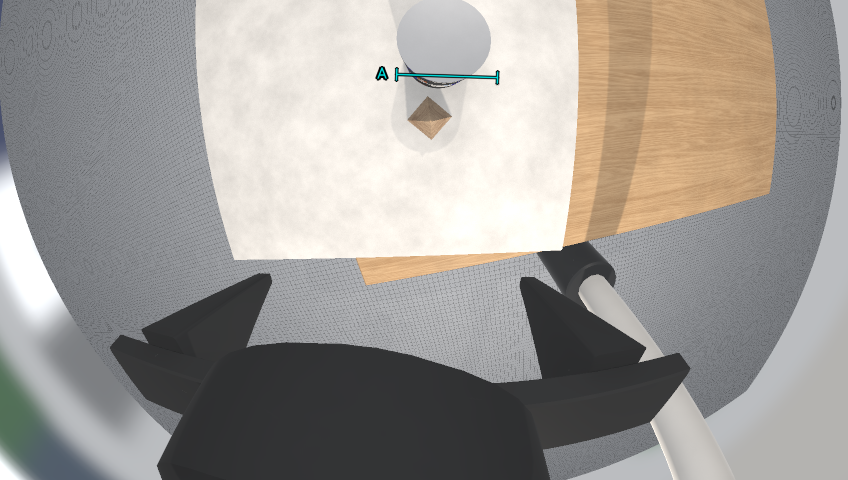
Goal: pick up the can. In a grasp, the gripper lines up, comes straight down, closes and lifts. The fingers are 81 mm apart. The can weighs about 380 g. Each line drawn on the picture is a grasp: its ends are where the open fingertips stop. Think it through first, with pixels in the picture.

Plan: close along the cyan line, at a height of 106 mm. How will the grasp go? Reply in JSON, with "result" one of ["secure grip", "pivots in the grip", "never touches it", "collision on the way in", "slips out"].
Open fingertips: (396, 74) and (497, 77)
Way in: clear.
The fingers overlap it by 4 mm from their tips.
They meet a corner or a slope.
That's too steep for friction to hold.
Answer: {"result": "slips out"}
